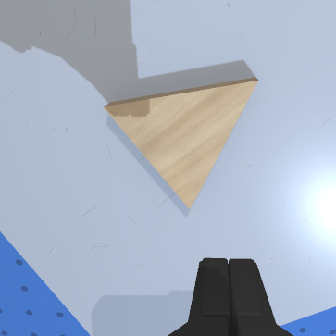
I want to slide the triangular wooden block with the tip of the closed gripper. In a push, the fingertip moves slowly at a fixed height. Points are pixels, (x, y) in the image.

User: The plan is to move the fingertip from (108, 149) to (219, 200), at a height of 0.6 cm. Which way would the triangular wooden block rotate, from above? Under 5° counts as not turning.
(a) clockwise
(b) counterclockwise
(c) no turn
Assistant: b

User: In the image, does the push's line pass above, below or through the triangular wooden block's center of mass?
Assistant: Below it

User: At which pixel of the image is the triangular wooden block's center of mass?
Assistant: (184, 133)

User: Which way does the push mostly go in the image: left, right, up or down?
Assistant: right
